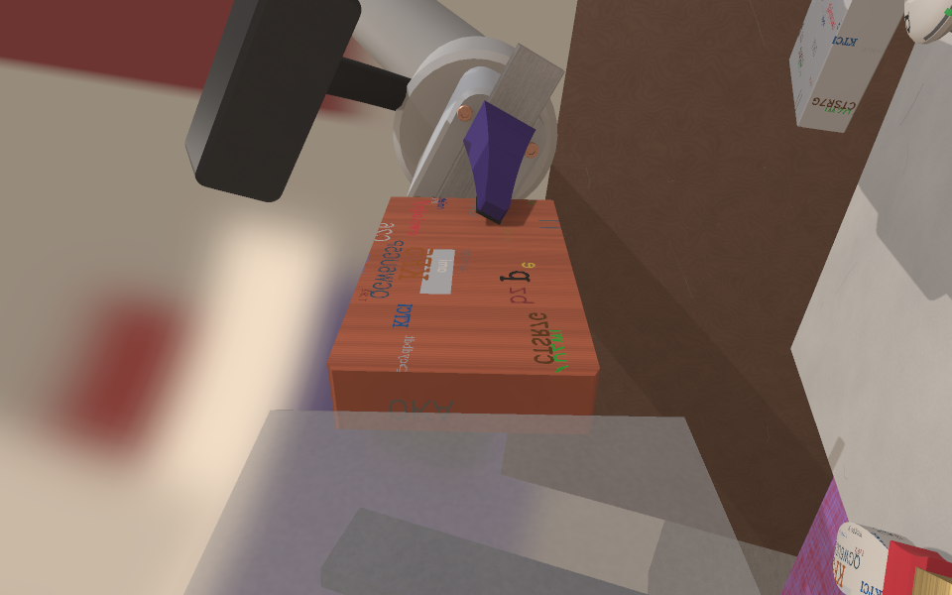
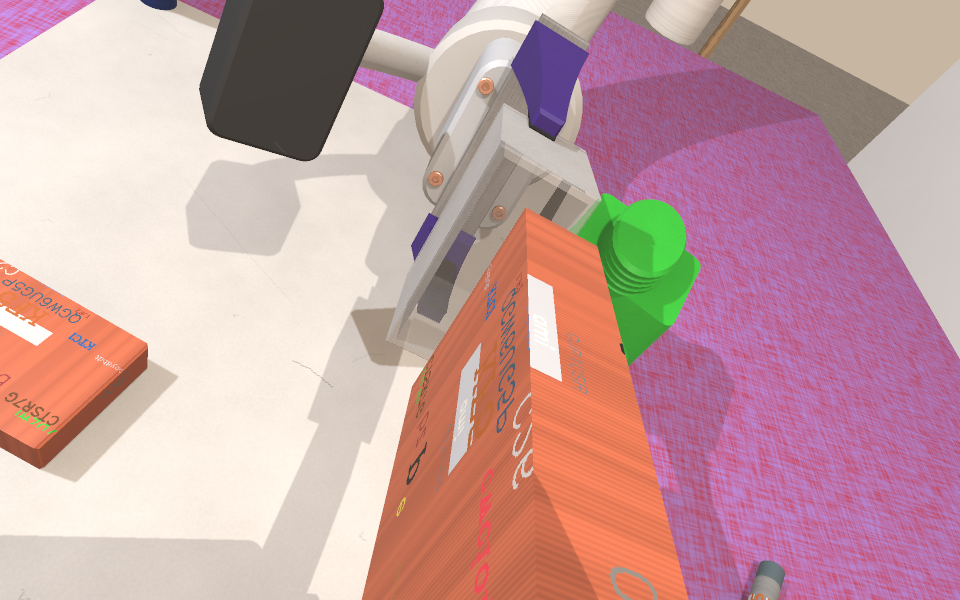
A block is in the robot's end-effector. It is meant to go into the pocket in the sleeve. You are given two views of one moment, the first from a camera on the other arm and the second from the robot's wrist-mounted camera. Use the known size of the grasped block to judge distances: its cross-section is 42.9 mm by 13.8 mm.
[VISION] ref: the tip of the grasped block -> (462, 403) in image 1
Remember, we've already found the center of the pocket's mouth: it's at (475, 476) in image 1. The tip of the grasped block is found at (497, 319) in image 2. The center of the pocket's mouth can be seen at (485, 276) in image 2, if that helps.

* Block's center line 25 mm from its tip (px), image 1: (466, 321)
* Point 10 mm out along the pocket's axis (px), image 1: (476, 425)
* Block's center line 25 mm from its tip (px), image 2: (492, 411)
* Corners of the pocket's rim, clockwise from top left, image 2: (504, 156), (588, 204), (469, 374), (396, 339)
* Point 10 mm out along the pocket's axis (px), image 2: (482, 301)
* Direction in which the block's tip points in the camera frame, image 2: [0.05, -0.51, 0.86]
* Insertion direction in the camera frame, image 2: [0.05, -0.51, 0.86]
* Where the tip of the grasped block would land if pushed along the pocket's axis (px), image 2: (499, 273)
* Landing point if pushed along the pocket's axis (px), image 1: (458, 487)

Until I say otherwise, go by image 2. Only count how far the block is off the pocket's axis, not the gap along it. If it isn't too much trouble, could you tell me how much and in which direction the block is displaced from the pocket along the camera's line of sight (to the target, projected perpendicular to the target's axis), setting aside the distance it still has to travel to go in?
1.1 mm toward the camera

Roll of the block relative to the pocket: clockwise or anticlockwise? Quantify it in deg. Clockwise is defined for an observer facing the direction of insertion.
0°

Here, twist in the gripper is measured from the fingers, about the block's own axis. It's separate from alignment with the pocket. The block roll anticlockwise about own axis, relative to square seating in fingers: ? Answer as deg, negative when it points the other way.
-28

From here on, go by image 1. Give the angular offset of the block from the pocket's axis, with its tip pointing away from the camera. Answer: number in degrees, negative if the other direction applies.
0
